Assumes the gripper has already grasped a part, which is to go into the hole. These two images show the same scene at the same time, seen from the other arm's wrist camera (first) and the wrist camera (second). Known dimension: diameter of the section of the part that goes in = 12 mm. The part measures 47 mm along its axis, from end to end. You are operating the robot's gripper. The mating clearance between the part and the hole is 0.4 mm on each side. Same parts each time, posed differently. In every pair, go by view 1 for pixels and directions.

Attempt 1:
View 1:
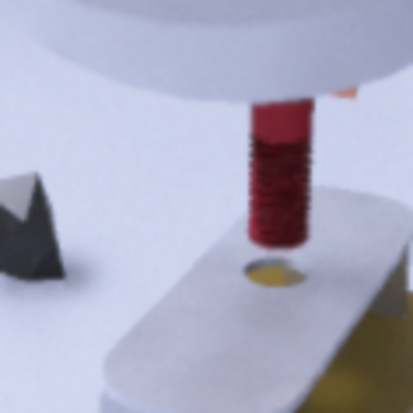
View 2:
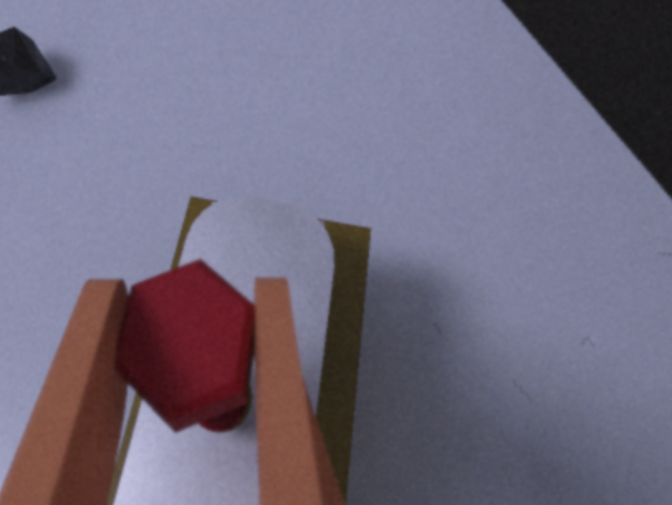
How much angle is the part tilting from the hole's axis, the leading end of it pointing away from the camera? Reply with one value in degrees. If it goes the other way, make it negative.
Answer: 0
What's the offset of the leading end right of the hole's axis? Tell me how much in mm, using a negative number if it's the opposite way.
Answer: 0.1
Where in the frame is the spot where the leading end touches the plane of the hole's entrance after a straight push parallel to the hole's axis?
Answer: (277, 276)

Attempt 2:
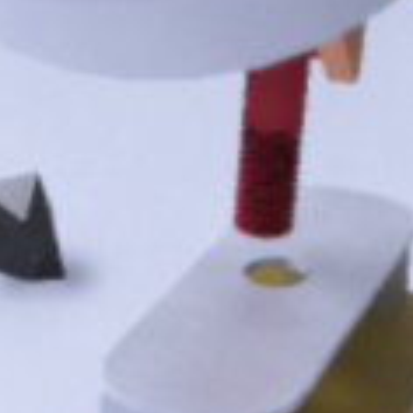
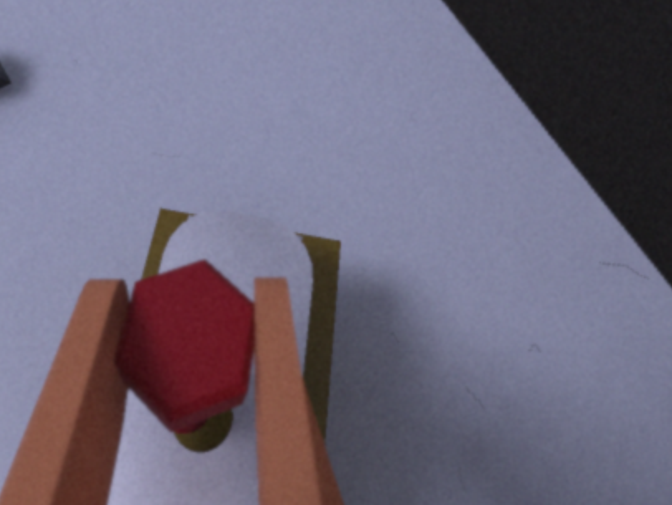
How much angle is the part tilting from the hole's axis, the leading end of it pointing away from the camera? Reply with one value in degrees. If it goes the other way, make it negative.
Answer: 0
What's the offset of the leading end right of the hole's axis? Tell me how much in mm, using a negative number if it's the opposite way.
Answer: -2.8
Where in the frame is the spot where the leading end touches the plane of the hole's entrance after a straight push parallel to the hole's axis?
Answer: (262, 267)

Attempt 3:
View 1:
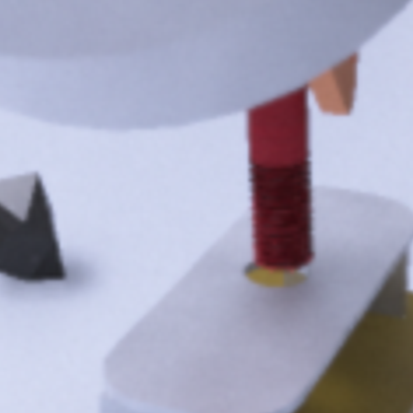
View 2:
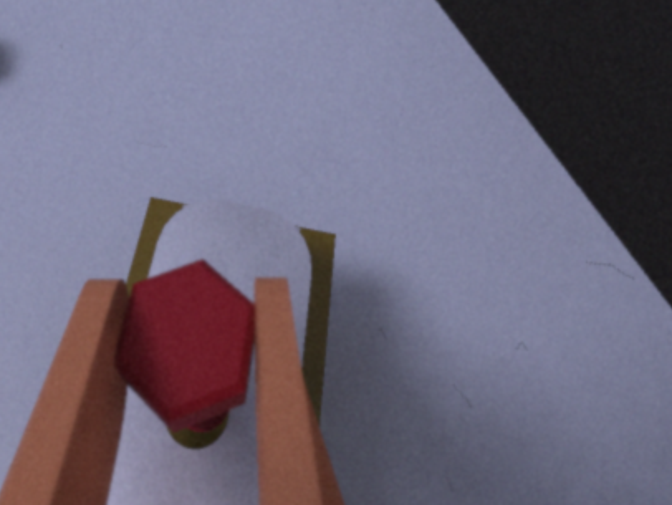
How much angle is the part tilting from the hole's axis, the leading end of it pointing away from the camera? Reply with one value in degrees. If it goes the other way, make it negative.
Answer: -1
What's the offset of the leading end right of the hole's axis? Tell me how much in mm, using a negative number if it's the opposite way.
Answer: 1.3
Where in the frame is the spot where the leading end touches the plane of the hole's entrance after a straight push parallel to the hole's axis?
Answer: (283, 268)

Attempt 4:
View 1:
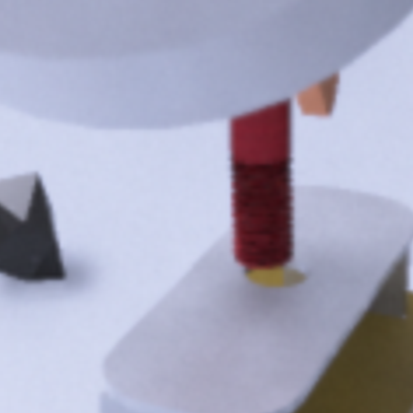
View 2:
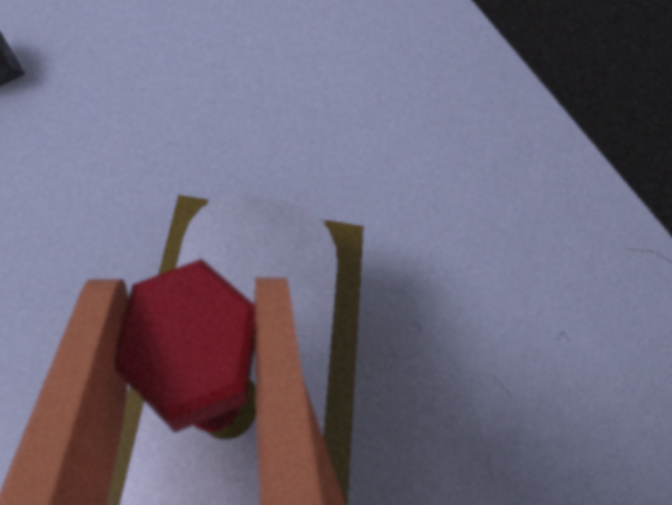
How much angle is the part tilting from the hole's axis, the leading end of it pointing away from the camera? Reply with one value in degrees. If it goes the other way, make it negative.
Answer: -1
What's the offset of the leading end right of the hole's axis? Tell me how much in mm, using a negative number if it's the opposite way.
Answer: -2.6
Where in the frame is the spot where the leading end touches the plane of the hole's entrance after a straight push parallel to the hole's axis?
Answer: (263, 270)
